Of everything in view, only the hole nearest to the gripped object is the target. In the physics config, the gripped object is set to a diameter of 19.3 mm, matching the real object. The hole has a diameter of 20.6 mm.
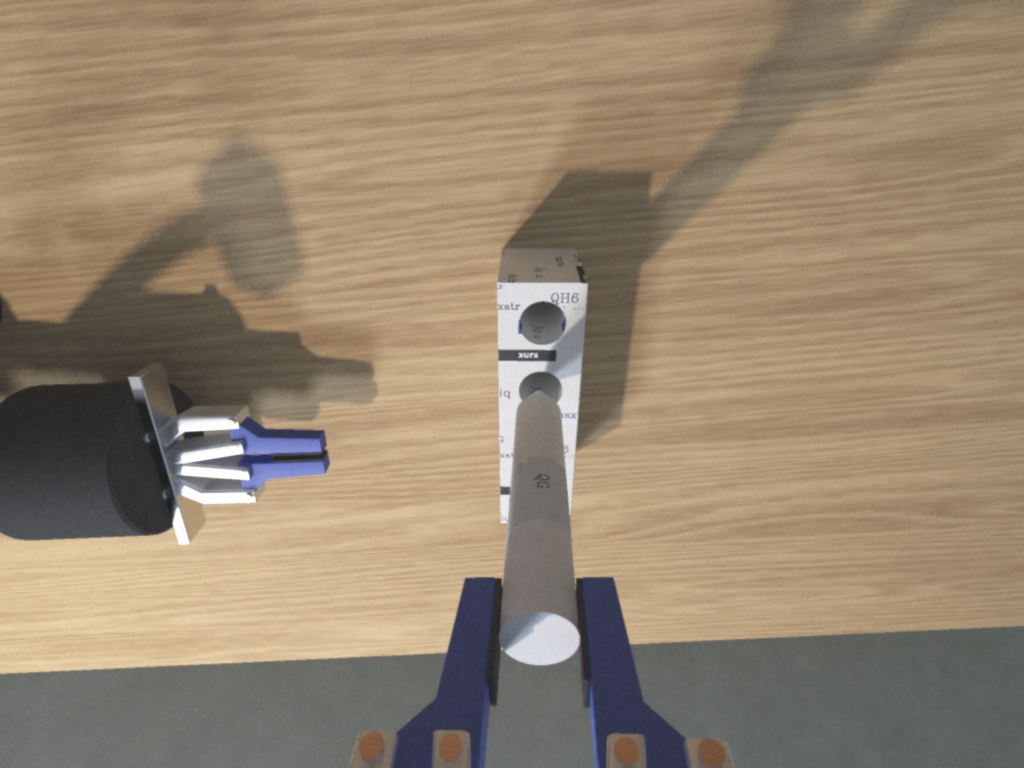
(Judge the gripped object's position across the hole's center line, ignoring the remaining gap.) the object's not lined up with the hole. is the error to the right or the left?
to the left

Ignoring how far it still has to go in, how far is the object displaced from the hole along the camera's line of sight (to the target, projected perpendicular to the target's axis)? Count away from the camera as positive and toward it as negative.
-2.1 mm

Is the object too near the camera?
Yes

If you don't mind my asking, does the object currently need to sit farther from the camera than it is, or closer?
farther

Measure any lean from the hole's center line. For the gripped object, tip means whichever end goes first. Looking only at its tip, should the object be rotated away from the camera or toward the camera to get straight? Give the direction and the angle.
Toward the camera, 2°

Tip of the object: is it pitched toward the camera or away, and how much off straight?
Away, 2°

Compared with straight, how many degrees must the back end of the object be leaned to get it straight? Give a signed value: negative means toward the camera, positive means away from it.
+2°
